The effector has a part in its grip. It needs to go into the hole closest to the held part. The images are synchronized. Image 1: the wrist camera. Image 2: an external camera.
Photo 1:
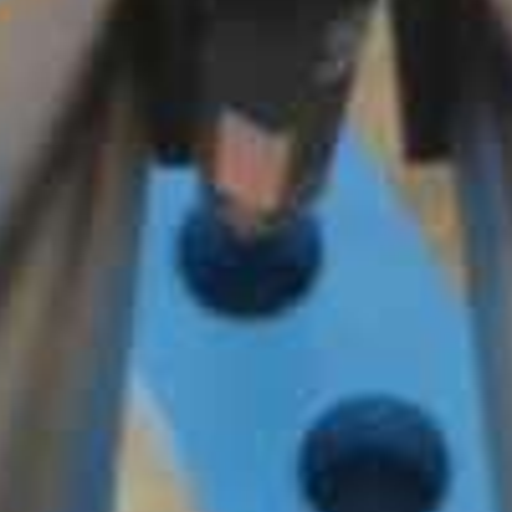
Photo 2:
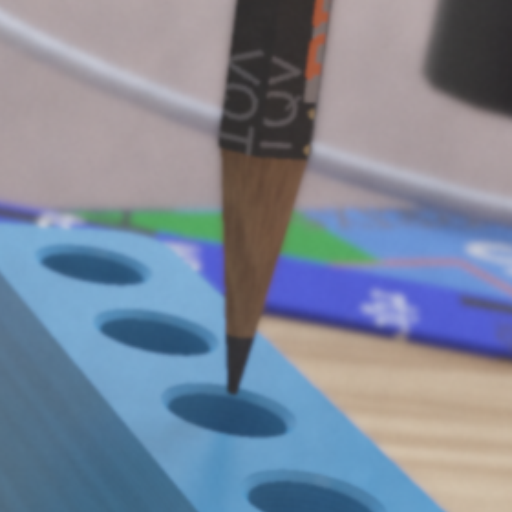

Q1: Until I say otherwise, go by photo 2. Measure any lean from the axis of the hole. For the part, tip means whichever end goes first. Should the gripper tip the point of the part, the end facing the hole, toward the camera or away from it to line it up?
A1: Away from it
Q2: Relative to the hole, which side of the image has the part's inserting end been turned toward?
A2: Right
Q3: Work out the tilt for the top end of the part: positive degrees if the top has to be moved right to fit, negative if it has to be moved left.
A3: +4°
